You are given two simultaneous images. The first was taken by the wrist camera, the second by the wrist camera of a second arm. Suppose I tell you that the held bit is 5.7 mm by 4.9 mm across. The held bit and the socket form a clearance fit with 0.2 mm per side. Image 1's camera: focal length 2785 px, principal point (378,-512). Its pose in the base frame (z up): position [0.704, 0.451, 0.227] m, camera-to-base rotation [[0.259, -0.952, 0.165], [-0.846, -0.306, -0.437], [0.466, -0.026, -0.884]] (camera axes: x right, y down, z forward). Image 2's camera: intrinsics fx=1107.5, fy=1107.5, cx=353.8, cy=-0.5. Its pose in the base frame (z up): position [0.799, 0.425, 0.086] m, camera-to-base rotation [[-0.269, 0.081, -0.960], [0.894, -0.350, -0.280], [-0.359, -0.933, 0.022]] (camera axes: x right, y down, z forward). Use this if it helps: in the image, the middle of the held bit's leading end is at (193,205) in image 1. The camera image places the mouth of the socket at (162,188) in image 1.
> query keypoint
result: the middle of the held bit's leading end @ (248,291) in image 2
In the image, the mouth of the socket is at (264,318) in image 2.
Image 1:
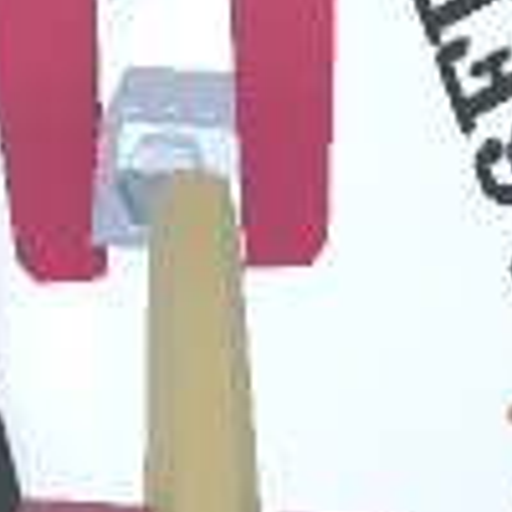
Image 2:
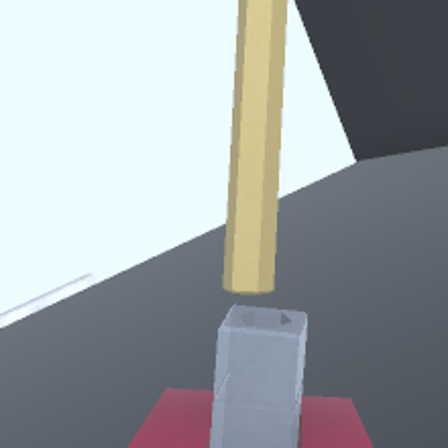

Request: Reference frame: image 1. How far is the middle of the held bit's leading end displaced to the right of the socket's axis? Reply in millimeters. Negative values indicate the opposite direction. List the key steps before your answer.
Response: Tip at (193,205), socket at (162,188)
Gap along the axis ≈ 2.6 mm
Pushed straight in, it lands at (194,199)
Its miss has a component of 32.4 px to the right
Scale that way ≈ 15.41 px/mm
Offset = 32.4 / 15.41 = 2.1 mm
Final answer: 2.1
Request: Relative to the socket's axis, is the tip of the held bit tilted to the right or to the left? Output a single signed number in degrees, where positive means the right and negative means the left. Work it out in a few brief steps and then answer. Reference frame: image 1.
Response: Tip at (193,205)
30 mm back along its center line: (199,395)
If it were straight, that would be at (179,290)
The difference has a component of 20.1 px to the right
At about 18.76 px/mm, that's 20.1 / 18.76 = 1.1 mm
Its rear end leans asin(1.1 / 30) = 2° that way, so its tip points to the left
Final answer: -2
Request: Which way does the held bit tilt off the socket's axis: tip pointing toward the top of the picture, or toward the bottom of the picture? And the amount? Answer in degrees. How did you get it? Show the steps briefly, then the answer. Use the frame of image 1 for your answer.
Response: Tip at (193,205)
30 mm back along its center line: (199,395)
If it were straight, that would be at (179,290)
The difference has a component of 106.9 px toward the bottom of the picture
At about 19.23 px/mm, that's 106.9 / 19.23 = 5.6 mm
Its rear end leans asin(5.6 / 30) = 11° that way, so its tip points toward the top of the picture
Final answer: 11° up
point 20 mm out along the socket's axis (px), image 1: (149,238)
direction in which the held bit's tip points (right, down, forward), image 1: [-0.08, -0.08, 0.99]
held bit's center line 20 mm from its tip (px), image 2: (257,110)
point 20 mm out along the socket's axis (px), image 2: (277,139)
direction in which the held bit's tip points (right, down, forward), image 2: [-0.04, 0.99, -0.14]
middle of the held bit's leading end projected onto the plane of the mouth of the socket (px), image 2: (246,315)
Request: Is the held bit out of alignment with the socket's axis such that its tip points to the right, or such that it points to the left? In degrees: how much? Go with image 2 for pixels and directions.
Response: 1° right
